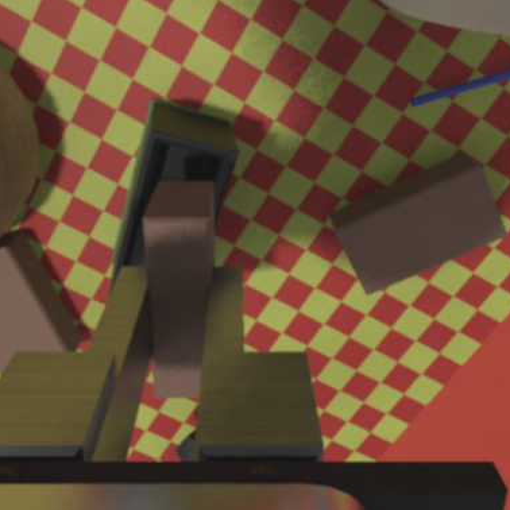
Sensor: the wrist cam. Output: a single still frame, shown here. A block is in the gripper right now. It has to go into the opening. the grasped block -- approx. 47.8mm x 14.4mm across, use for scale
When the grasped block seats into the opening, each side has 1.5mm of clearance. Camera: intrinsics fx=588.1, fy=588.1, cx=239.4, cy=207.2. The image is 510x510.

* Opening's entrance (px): (169, 235)
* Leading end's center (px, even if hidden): (188, 263)
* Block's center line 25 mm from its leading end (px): (180, 310)
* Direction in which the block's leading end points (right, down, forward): [0.00, -0.35, 0.94]
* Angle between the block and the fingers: 0 degrees
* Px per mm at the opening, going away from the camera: 3.1
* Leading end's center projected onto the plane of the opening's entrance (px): (188, 248)

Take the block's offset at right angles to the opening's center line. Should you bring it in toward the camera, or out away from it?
In toward the camera

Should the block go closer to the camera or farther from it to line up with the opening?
Closer

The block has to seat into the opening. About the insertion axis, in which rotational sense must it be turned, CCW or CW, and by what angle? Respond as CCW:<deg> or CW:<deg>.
CW:17

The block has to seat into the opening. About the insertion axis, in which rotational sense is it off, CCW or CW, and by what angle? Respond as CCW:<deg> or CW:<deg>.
CCW:17

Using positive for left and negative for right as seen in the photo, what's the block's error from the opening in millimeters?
-5.2 mm

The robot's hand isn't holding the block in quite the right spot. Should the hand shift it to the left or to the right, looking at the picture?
It should shift it to the left.

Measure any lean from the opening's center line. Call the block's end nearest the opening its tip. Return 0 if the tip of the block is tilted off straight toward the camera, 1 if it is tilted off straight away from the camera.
1

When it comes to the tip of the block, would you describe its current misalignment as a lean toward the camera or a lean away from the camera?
Away

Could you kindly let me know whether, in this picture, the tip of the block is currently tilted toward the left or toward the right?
The tip is tilted toward the right.
